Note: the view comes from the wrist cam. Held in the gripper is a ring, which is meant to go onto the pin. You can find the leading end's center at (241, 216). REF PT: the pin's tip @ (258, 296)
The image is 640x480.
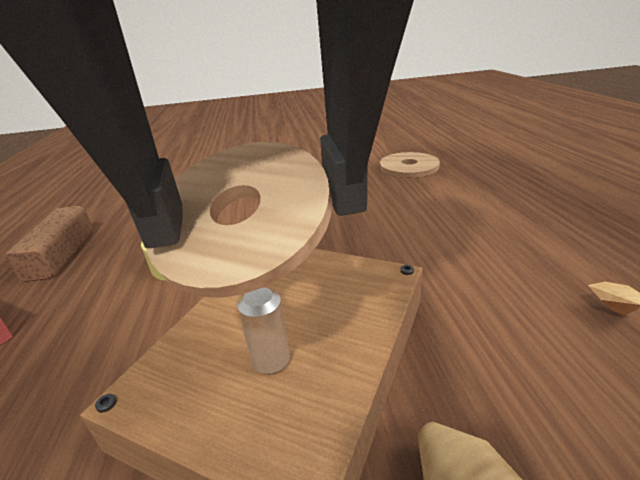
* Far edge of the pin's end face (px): (256, 287)
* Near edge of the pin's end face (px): (259, 305)
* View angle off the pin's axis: 52°
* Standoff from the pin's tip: 26.0 mm
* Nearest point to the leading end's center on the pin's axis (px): (242, 217)
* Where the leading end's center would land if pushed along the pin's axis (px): (257, 294)
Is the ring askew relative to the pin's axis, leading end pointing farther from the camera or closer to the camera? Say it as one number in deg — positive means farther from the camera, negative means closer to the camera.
18
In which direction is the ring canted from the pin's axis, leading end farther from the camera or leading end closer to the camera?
Farther
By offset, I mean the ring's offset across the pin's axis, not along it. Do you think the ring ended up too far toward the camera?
No
